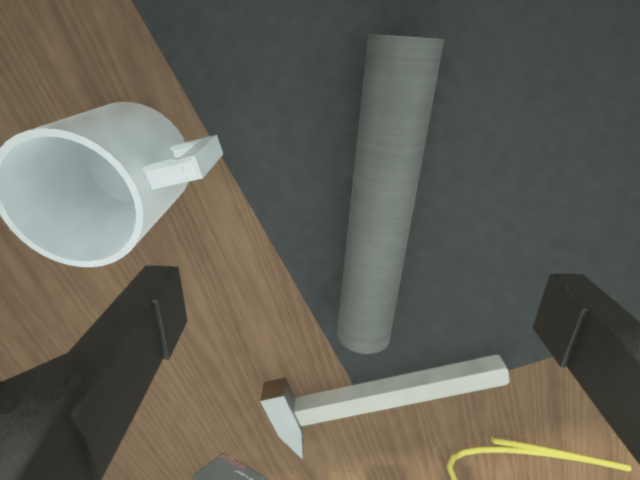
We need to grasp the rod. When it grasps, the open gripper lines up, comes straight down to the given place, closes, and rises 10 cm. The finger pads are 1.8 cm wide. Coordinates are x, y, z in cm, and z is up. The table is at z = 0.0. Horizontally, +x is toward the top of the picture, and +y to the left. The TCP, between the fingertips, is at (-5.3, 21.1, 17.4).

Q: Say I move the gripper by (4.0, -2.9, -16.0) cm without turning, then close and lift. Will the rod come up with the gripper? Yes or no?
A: Yes

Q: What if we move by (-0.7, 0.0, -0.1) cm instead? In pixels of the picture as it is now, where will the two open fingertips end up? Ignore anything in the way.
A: (189, 312) and (531, 319)

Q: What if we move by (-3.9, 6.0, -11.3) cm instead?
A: (150, 236) and (321, 239)

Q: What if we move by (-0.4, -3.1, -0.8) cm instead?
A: (299, 290) and (628, 296)

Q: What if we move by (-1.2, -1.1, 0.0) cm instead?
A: (227, 330) and (566, 337)

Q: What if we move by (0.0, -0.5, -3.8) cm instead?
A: (231, 232) and (503, 237)

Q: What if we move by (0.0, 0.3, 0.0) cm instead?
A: (172, 294) and (528, 301)

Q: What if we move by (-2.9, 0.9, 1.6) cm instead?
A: (146, 420) and (506, 427)

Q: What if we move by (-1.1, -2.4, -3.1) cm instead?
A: (284, 270) and (559, 275)
